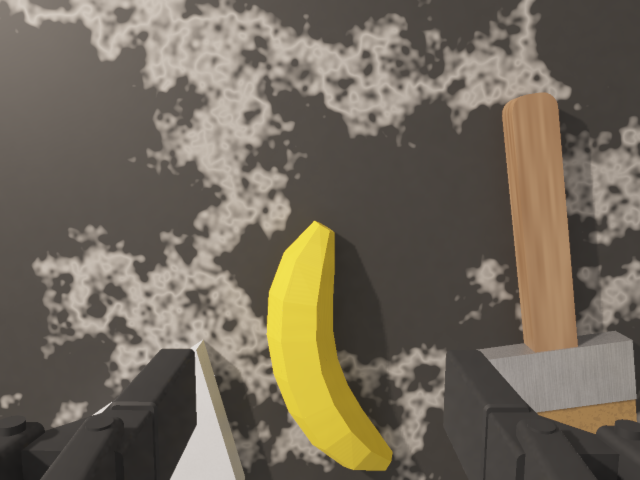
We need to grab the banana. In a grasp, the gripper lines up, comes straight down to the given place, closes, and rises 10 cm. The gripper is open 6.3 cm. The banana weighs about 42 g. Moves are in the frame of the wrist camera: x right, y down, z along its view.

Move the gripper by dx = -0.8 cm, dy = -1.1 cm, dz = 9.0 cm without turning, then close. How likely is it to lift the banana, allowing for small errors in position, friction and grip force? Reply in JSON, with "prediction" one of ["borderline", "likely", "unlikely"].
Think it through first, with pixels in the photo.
Open fingertips: (228, 303) and (376, 304)
Their height above the table: 0.7 cm
Way in: clear.
The fingers overlap it by 1.7 cm from their tips.
Width at the pads: 2.7 cm
Once gripped, the pads press on it head-on.
Weight: about 42 g
Center of mass: (317, 363), 2.7 cm horizontally from the middle of where it's gripped
The pads can hold that.
Answer: {"prediction": "likely"}
